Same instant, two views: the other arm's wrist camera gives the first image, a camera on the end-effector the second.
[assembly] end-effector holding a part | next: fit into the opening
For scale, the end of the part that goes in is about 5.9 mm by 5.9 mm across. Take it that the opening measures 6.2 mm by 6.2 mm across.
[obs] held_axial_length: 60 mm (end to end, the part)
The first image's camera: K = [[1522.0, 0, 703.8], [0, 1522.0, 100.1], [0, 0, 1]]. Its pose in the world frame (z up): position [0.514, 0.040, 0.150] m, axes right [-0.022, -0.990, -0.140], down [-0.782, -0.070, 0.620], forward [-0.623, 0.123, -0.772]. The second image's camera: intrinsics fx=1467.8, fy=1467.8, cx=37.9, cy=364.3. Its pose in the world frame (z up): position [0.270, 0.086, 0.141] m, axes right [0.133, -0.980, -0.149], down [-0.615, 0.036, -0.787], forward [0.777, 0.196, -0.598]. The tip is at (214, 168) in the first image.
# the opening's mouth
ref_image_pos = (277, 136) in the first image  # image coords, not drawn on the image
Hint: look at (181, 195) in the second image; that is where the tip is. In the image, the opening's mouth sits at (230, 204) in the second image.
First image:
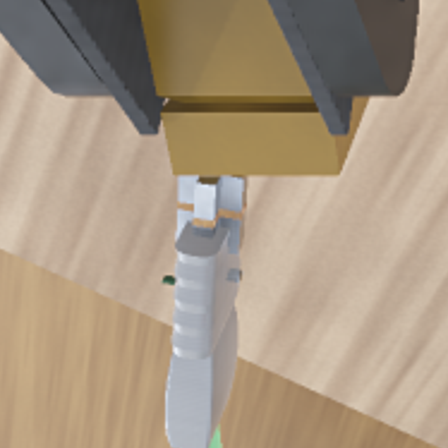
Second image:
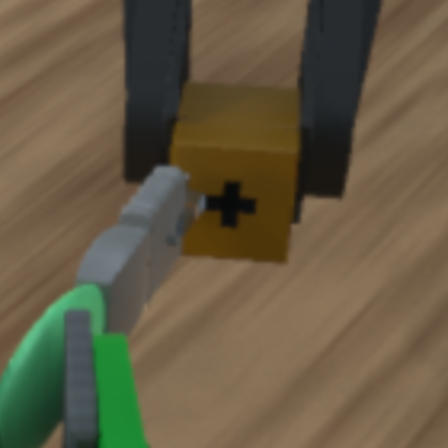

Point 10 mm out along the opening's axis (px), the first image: (291, 224)
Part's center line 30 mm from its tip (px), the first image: (200, 405)
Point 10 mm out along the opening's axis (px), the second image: (226, 238)
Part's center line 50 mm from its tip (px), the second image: (29, 400)
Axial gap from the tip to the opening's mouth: 2.5 mm
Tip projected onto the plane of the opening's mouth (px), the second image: (182, 187)
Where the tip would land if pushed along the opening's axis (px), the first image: (210, 145)
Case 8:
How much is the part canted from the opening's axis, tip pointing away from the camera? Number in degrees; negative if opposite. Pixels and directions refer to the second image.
-1
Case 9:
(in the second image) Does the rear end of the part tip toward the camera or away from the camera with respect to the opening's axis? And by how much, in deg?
Away, 1°
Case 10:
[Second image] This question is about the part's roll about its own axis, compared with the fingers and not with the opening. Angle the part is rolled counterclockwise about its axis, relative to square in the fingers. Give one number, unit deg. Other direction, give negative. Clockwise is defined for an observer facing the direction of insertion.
0
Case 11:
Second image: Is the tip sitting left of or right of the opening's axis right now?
Left
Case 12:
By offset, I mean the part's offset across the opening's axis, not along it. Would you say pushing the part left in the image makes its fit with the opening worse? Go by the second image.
Yes
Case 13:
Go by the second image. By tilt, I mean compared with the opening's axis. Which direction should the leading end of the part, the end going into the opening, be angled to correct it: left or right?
left
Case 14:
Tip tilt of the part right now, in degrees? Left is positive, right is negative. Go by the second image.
-12°
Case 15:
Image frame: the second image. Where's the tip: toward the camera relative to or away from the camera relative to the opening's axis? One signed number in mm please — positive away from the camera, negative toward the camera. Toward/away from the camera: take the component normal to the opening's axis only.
-1.3
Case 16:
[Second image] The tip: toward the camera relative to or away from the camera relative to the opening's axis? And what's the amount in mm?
Toward, 1.3 mm
